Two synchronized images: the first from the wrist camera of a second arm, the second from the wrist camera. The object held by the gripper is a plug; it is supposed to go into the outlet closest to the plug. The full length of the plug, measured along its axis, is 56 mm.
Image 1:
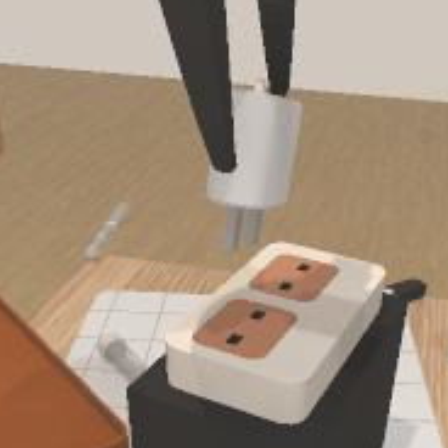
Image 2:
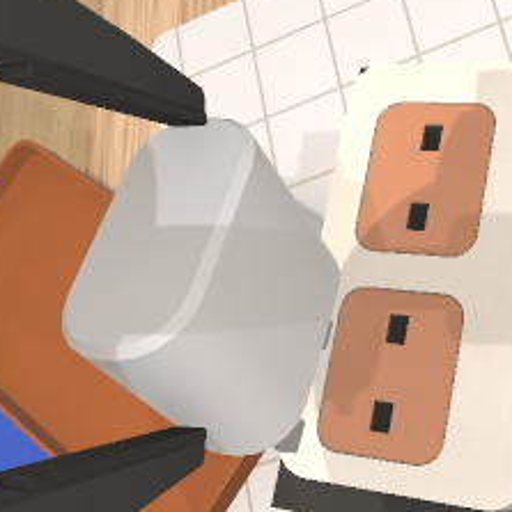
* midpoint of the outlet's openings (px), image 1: (246, 326)
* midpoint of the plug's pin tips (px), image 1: (240, 247)
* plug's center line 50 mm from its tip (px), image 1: (261, 111)
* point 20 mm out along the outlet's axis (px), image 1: (247, 285)
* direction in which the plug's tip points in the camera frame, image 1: [-0.16, 0.94, 0.31]
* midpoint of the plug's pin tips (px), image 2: (307, 385)
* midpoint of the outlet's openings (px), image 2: (389, 372)
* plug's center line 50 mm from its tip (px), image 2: (177, 245)
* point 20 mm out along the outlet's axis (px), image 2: (355, 359)
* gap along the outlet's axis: 41.3 mm
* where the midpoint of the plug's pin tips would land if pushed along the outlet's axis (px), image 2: (387, 409)
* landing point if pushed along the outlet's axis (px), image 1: (239, 337)
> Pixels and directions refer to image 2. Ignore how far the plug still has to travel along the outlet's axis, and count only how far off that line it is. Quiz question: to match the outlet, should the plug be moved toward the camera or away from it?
Away from it
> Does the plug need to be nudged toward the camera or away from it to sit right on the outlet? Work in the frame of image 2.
Away from it
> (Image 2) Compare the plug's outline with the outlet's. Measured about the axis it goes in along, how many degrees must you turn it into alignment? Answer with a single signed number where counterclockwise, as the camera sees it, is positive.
-4.5 degrees
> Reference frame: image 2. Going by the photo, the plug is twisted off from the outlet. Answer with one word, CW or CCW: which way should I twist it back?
CW
